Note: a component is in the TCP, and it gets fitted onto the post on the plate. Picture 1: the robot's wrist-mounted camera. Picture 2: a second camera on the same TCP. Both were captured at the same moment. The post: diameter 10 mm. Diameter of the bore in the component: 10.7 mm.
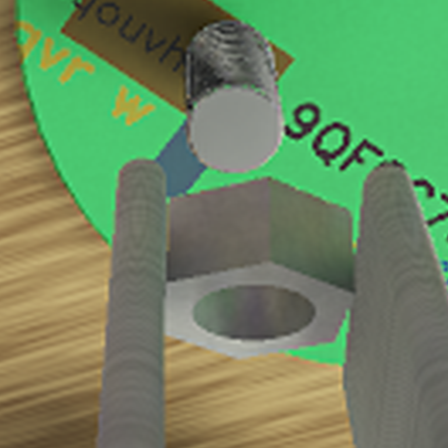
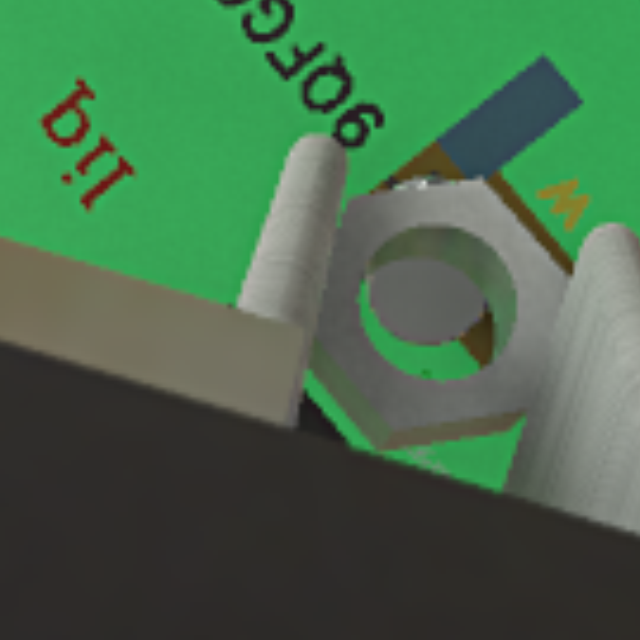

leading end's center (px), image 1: (252, 229)
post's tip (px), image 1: (235, 131)
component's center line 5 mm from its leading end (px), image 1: (252, 278)
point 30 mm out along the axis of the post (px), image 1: (249, 281)
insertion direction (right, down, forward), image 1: [0.04, -0.48, 0.88]
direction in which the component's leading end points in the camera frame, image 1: [0.04, -0.87, 0.49]
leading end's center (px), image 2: (420, 330)
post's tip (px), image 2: (427, 289)
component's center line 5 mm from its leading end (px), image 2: (430, 313)
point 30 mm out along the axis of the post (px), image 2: (424, 419)
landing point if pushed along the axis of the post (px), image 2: (422, 264)
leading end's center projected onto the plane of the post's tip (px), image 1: (243, 147)

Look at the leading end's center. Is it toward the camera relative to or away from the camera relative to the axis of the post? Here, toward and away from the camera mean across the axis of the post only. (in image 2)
toward

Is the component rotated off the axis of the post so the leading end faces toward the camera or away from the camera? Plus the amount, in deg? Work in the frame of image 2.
away, 31°

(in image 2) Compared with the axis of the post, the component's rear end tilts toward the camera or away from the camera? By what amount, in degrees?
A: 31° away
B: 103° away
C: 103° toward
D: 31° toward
D
